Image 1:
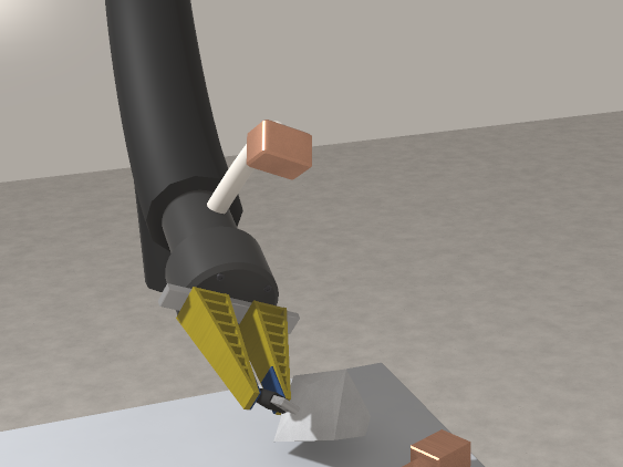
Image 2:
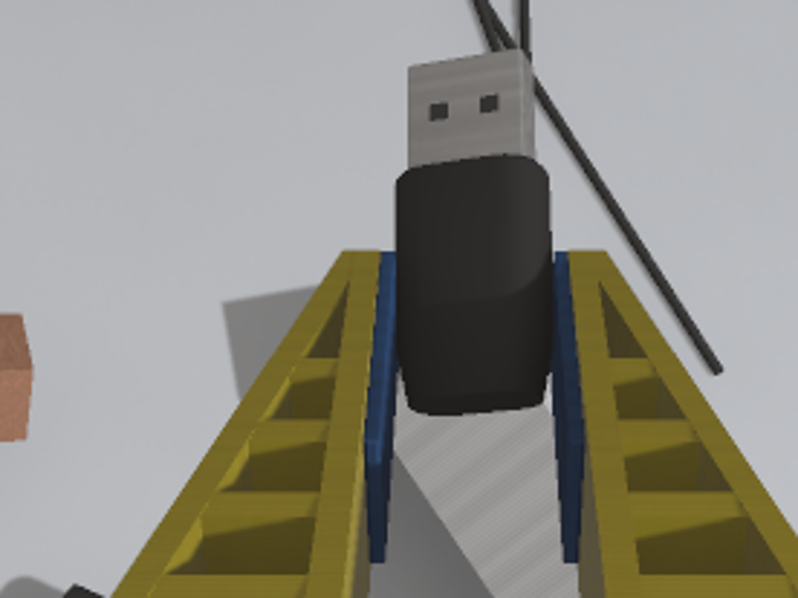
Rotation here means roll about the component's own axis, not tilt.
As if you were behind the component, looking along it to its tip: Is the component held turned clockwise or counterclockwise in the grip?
counterclockwise

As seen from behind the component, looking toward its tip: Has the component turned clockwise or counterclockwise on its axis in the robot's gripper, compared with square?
counterclockwise

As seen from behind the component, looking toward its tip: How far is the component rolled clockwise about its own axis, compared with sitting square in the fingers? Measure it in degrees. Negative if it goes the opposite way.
-18.6

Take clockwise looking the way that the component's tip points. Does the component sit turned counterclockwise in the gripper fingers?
yes
